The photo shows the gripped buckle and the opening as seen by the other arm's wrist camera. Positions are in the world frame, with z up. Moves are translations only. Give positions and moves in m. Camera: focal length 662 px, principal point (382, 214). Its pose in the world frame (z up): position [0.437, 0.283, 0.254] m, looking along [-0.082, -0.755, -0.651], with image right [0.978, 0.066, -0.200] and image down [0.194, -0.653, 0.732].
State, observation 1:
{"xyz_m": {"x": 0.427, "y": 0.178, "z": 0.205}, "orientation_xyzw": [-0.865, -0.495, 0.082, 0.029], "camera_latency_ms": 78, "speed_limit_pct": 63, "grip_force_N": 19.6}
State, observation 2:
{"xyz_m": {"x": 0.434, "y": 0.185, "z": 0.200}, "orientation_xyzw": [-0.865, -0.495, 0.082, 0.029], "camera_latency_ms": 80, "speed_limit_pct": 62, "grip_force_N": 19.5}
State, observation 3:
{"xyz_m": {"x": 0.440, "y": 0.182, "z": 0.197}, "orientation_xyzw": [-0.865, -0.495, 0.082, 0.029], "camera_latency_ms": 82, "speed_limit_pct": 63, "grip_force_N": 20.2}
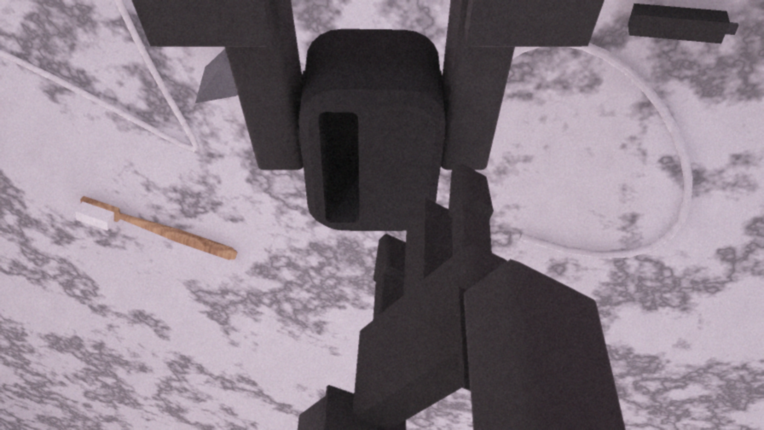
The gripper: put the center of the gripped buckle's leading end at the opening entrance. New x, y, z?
{"x": 0.420, "y": 0.181, "z": 0.190}

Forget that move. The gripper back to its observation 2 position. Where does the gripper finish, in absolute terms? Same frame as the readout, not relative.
{"x": 0.434, "y": 0.185, "z": 0.200}

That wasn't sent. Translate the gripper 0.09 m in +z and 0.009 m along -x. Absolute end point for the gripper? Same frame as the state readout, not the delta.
{"x": 0.431, "y": 0.182, "z": 0.287}
